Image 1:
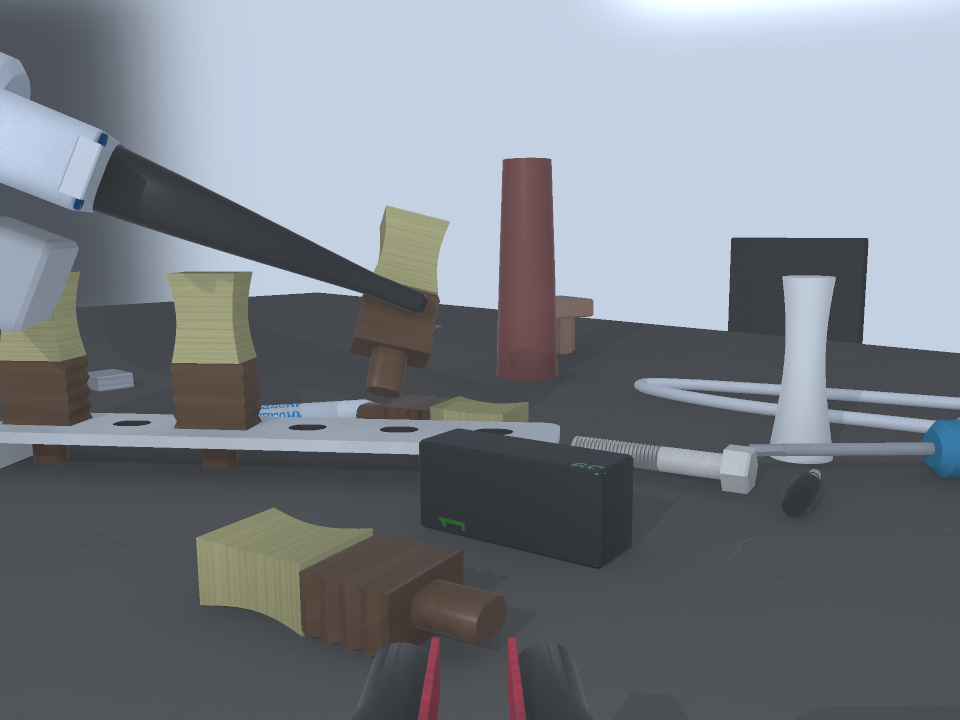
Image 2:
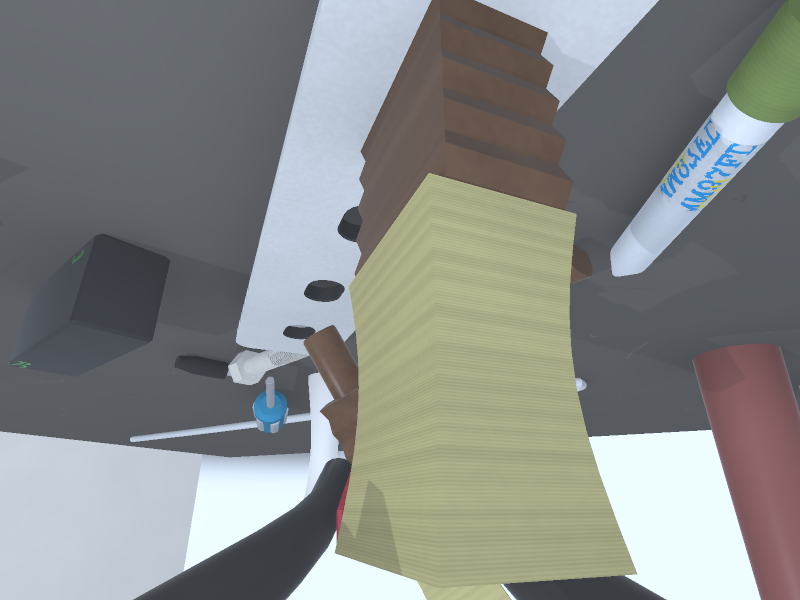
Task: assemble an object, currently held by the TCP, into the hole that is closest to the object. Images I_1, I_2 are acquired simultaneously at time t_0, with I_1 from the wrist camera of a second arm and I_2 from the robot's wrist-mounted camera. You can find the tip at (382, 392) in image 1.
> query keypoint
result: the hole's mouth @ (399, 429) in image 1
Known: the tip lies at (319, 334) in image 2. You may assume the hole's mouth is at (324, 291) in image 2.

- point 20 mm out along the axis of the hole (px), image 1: (397, 367)
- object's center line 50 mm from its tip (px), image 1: (408, 258)
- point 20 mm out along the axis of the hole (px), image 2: (317, 375)
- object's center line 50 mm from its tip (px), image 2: (437, 545)
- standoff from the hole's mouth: 12.3 mm
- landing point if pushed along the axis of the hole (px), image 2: (323, 282)
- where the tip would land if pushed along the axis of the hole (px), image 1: (383, 430)

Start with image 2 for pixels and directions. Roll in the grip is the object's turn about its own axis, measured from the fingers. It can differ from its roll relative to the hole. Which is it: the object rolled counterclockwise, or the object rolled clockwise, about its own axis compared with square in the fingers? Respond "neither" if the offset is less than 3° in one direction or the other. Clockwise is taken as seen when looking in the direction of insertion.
clockwise

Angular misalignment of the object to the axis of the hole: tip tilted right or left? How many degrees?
left, 33°

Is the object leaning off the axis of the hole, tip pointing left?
yes

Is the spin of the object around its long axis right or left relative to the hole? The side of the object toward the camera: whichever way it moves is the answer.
left

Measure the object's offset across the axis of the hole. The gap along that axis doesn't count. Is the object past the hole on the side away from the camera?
No

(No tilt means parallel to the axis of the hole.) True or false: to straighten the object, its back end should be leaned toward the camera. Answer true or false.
true

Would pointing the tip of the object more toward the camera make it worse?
Yes
